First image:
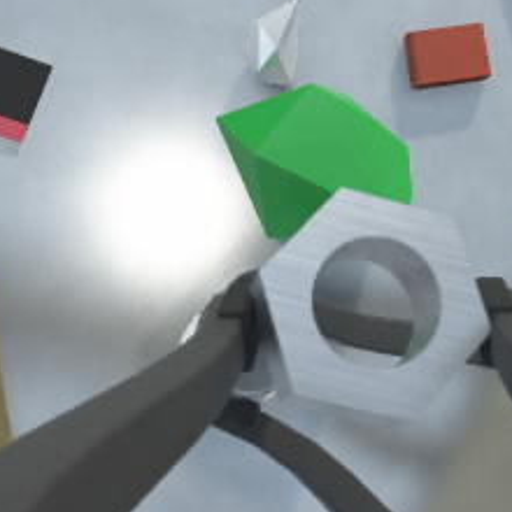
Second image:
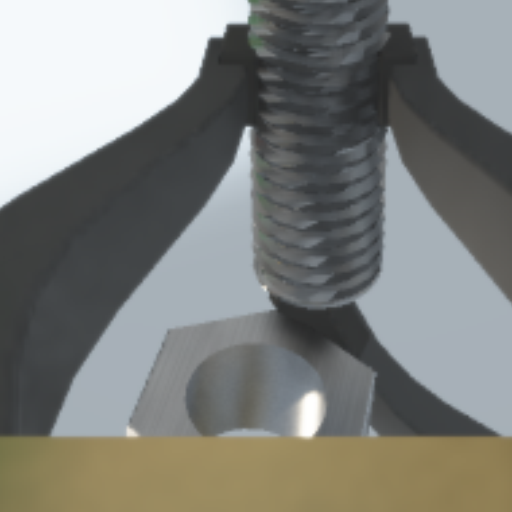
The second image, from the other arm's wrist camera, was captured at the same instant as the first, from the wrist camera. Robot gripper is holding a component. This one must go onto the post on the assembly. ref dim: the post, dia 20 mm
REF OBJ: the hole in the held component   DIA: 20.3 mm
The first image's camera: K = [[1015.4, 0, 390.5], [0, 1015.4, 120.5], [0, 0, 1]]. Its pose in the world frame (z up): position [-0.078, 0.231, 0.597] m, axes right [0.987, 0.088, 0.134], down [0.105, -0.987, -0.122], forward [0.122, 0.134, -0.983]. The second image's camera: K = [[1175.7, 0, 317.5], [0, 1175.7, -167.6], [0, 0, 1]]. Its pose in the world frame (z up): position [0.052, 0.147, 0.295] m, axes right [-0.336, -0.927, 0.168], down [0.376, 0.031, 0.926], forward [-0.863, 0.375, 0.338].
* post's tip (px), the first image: (251, 337)
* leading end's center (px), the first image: (355, 318)
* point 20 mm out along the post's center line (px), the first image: (259, 328)
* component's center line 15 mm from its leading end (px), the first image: (374, 303)
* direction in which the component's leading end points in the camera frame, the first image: [-0.23, 0.34, 0.91]
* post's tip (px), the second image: (318, 264)
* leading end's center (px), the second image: (256, 396)
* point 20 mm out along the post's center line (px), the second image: (318, 367)
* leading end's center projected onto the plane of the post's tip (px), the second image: (254, 334)
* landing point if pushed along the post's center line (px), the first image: (345, 324)
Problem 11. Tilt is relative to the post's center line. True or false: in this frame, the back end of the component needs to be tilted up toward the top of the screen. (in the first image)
False
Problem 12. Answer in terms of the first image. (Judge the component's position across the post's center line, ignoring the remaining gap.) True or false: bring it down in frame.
True
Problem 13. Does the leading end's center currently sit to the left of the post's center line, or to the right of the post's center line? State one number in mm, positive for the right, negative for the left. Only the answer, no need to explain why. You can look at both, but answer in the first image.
16.4
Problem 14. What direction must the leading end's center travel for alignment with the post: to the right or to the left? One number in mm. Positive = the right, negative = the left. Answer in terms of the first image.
-16.4
